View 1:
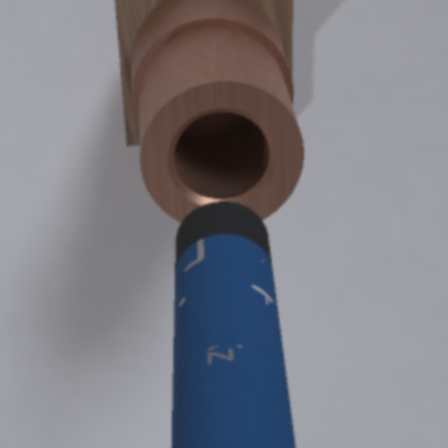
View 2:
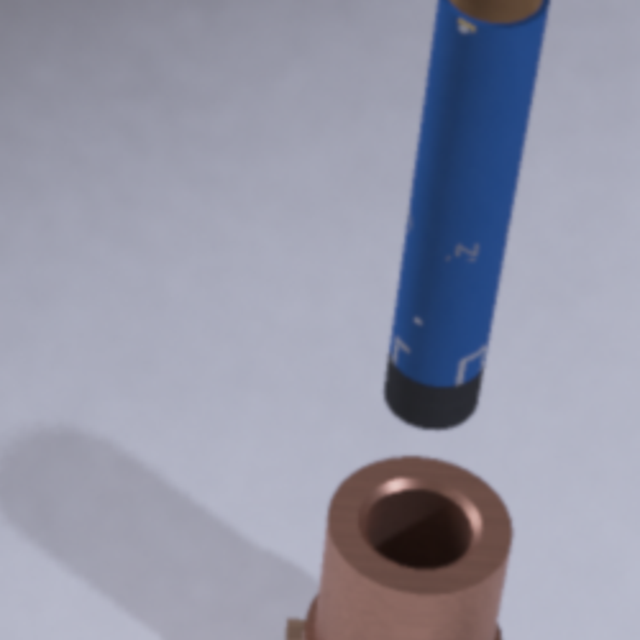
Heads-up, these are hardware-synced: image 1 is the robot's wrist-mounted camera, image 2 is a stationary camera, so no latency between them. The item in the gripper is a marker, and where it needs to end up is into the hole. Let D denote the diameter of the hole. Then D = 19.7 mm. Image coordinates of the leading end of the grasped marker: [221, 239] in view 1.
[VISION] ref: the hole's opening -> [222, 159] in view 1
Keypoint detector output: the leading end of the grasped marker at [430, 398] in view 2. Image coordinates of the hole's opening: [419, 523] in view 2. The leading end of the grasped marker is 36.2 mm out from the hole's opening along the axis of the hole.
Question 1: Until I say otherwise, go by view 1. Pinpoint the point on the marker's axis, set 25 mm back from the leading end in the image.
[226, 319]
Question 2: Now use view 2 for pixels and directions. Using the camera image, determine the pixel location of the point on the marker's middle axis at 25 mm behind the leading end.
[445, 301]
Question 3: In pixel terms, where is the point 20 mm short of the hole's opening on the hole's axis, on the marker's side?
[430, 451]
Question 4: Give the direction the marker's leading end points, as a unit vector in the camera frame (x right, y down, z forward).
[0.06, 0.68, 0.73]
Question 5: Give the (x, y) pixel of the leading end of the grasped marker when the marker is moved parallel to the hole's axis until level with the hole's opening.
[410, 533]
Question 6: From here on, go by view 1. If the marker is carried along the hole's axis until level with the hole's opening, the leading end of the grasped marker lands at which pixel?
[209, 153]
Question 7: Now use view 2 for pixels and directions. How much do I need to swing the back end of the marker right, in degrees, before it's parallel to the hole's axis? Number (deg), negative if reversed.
-1
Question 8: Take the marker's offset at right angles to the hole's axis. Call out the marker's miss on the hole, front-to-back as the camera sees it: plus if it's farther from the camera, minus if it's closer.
-2.6 mm
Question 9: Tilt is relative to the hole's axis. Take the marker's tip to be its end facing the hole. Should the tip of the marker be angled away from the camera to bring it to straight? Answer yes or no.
no
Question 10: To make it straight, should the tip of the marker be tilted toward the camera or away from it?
The tip should be tilted 2° toward the camera.
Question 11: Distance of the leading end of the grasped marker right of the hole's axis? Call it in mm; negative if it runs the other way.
-1.3
